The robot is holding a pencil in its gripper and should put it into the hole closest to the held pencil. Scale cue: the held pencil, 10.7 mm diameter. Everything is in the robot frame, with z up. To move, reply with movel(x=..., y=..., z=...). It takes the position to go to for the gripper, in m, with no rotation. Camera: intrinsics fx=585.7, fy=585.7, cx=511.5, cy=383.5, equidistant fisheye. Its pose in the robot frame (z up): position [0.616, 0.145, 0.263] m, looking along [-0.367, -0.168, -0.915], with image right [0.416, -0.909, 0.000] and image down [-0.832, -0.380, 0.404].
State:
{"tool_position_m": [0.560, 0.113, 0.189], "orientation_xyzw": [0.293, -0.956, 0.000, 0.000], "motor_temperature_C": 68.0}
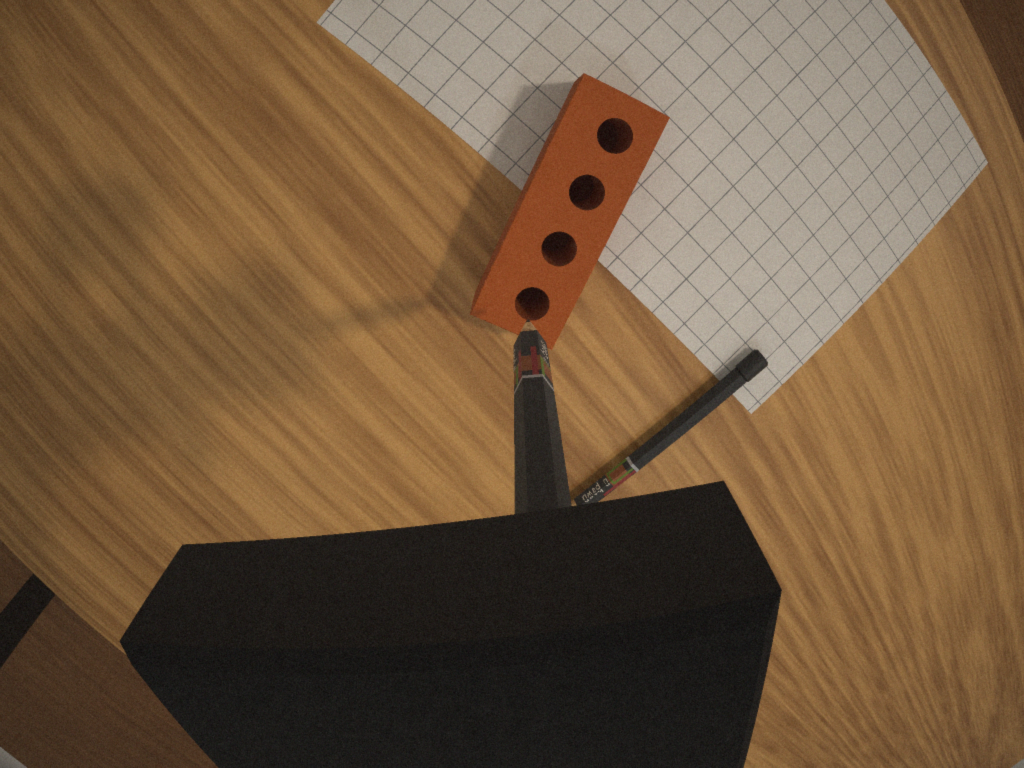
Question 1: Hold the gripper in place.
movel(x=0.560, y=0.113, z=0.189)
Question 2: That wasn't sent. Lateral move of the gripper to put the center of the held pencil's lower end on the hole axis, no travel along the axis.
movel(x=0.560, y=0.111, z=0.189)
